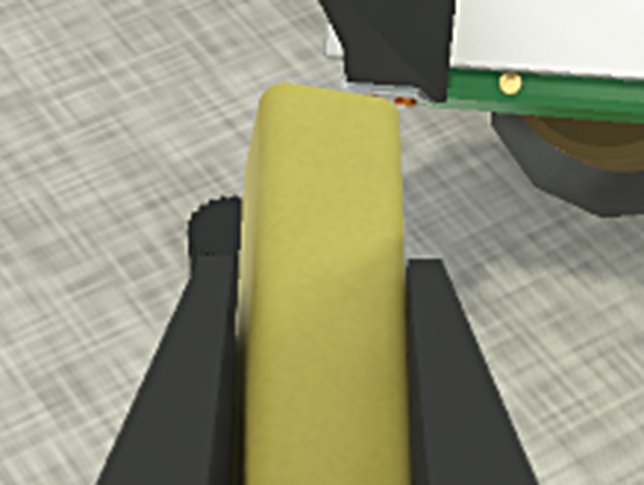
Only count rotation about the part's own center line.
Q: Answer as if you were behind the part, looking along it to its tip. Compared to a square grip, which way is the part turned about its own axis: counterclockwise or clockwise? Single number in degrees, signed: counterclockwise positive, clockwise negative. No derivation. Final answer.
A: -11
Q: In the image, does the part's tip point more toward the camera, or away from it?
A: away
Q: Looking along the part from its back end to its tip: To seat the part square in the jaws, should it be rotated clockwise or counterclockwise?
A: counterclockwise
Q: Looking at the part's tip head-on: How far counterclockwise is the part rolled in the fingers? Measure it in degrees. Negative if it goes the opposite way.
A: 11
